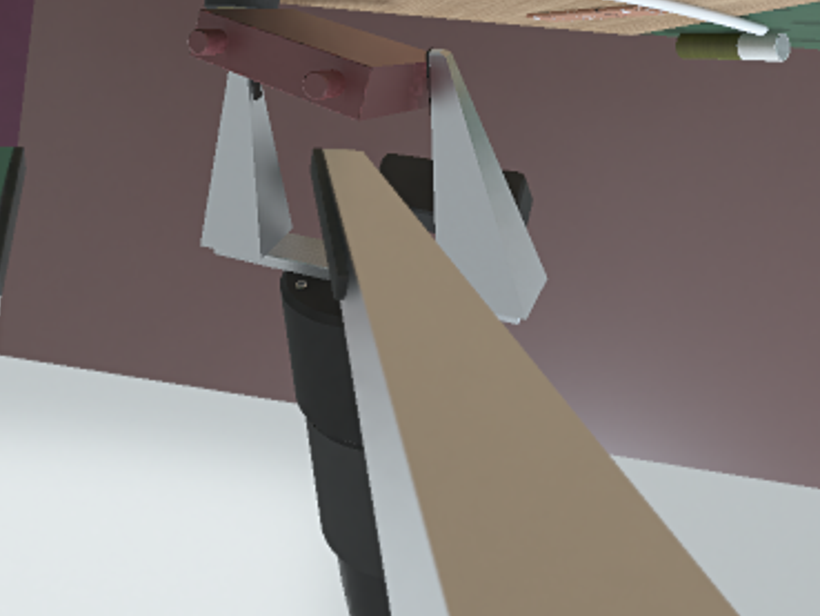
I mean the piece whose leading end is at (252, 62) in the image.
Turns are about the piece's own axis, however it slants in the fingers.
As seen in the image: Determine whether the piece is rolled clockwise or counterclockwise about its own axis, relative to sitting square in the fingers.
Clockwise

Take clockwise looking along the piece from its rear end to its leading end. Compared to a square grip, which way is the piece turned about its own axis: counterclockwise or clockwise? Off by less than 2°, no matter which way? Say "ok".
Counterclockwise

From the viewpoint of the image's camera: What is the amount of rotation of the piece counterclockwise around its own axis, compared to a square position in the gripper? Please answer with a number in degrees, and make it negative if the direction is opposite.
-13.9

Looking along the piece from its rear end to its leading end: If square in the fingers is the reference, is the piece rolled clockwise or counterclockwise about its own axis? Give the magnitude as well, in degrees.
Counterclockwise, 13.9°

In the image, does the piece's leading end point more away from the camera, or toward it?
Toward
